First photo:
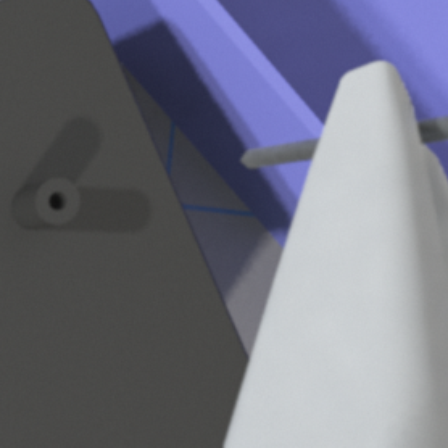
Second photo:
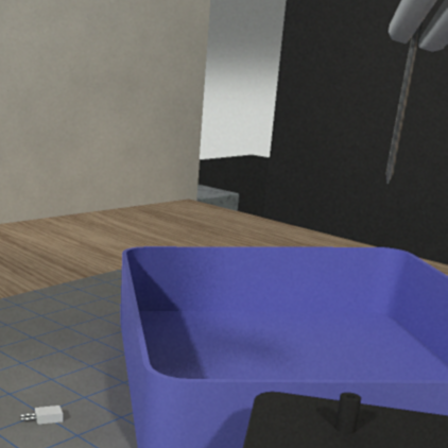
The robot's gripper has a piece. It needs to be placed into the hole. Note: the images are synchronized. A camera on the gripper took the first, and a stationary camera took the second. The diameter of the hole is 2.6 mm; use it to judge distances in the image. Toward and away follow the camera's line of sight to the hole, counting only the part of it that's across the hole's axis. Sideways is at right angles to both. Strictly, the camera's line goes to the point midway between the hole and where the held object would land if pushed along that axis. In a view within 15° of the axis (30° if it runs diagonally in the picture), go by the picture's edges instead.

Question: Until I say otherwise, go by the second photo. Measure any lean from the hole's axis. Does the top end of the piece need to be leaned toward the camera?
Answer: No
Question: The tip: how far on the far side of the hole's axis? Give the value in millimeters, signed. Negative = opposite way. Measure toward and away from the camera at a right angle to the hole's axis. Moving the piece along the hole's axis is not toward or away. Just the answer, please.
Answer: -1.9
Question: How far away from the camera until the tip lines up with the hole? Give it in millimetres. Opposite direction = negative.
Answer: 1.9
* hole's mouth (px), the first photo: [57, 201]
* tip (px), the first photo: [241, 160]
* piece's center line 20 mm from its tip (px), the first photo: [320, 148]
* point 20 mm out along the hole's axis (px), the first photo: [106, 189]
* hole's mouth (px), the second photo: [350, 396]
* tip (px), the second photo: [387, 183]
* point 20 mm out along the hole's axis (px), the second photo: [360, 337]
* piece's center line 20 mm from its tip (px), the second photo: [402, 107]
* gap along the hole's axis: 66.2 mm
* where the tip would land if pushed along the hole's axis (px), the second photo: [350, 399]
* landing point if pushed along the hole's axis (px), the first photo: [45, 206]
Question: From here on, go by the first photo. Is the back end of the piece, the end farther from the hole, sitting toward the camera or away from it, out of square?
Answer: Toward the camera
